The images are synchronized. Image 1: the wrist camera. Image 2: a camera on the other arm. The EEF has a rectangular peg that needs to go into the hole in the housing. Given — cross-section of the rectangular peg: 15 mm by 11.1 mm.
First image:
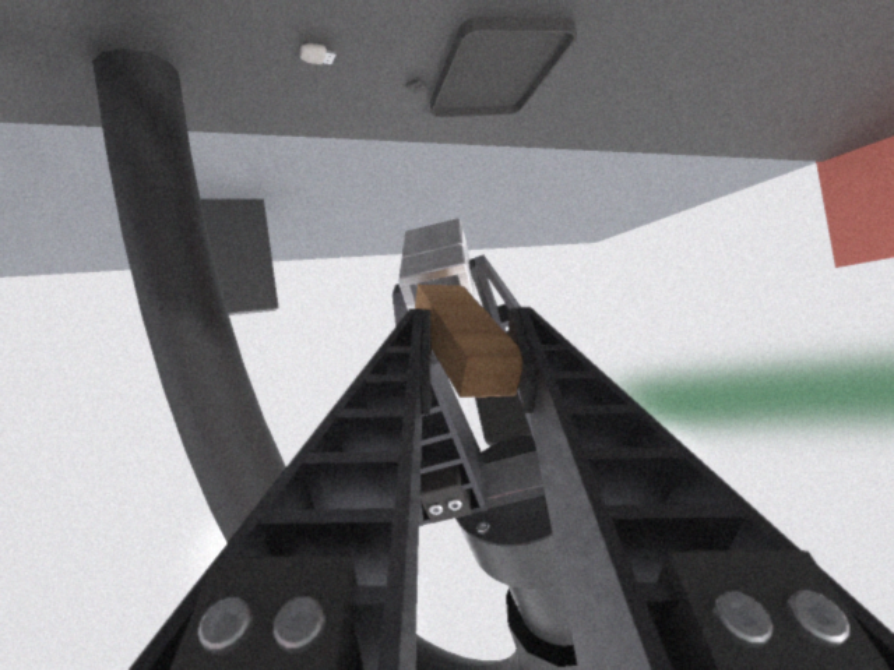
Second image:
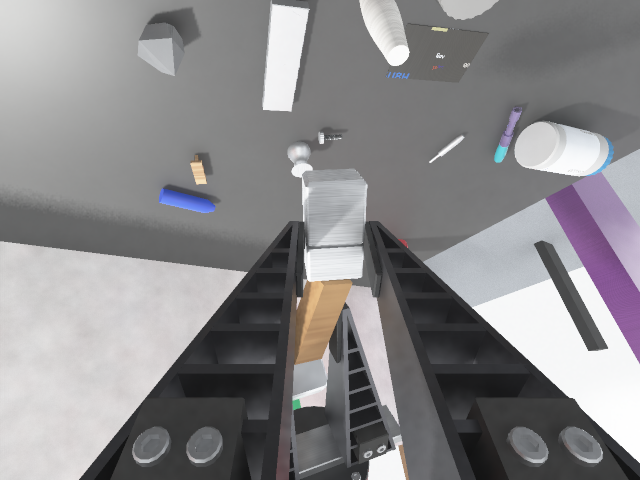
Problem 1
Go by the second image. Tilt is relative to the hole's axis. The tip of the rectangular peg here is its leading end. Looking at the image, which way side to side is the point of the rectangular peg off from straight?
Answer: Right
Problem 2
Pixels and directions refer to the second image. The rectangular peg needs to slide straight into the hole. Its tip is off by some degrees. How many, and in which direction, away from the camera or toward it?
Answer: 2.4 degrees, away from the camera.
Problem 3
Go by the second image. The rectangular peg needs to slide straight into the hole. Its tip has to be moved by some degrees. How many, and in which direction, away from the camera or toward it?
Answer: 2.4 degrees, toward the camera.
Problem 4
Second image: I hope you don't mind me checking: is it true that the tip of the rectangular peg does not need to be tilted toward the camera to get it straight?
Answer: No
